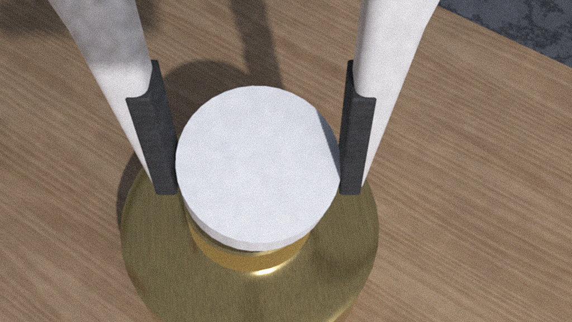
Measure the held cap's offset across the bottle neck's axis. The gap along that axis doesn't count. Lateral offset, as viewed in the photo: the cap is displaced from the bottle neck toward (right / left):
Right
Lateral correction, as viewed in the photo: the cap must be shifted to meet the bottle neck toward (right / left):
Left
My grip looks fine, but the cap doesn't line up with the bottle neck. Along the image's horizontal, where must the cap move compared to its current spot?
To the left of it.
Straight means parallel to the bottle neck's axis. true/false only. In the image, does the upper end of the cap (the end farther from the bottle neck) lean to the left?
false
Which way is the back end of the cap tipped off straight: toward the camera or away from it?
The back end is tipped toward the camera.
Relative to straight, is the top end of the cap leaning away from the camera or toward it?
It leans 12 degrees toward the camera.
